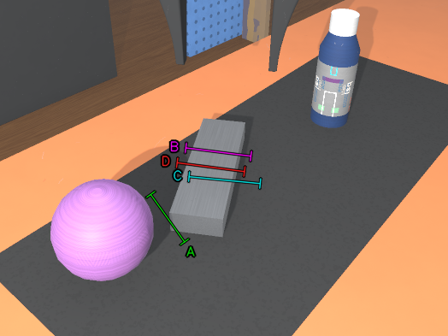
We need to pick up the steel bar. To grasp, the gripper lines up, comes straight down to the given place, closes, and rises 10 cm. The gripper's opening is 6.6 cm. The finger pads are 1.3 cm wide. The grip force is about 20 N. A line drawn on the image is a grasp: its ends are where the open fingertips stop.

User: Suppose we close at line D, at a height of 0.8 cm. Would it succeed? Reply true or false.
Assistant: true
